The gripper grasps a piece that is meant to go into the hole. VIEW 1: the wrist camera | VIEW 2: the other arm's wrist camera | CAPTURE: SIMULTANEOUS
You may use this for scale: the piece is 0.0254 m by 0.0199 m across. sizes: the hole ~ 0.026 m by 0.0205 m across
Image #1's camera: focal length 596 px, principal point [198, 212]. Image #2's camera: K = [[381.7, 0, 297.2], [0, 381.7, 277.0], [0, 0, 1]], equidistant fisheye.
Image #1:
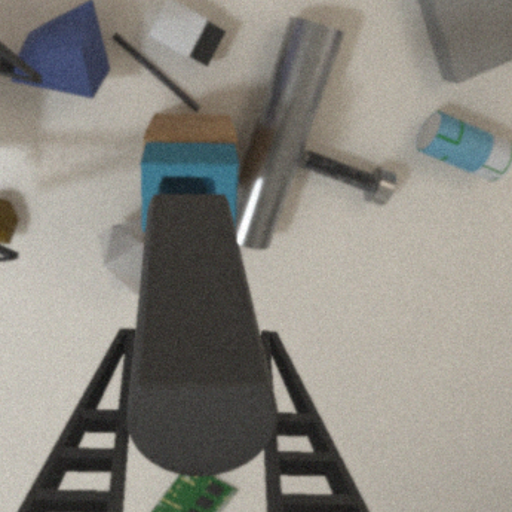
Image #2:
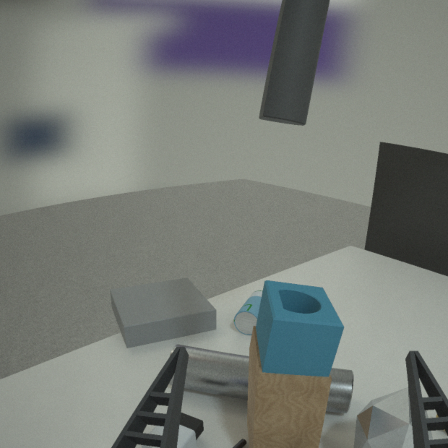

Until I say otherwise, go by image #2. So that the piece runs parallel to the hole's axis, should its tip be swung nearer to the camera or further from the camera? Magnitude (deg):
2° further
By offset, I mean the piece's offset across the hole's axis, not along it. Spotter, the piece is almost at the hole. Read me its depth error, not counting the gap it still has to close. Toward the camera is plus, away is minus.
+3.3 mm
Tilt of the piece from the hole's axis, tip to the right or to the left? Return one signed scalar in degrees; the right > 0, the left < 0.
2
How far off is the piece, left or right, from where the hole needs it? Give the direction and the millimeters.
25.9 mm left
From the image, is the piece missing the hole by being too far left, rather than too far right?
Yes
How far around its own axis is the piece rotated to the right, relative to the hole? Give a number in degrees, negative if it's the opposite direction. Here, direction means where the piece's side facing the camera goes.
0
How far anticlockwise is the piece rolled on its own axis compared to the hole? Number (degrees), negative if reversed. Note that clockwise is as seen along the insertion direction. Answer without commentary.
0
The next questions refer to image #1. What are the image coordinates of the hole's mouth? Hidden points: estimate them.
[187, 192]
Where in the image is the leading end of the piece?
[189, 215]
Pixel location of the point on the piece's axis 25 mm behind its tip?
[191, 252]
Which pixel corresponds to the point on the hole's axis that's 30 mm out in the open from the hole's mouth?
[186, 220]
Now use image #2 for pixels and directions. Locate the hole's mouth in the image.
[295, 300]
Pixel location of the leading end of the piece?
[276, 120]
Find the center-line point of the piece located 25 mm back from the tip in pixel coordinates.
[287, 66]
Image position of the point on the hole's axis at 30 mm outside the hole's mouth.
[309, 243]
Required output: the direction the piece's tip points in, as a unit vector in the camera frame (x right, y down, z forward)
[-0.18, 0.93, 0.33]
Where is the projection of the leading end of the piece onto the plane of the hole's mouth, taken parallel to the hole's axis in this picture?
[243, 292]
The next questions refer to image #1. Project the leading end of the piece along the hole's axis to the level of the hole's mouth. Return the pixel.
[191, 136]
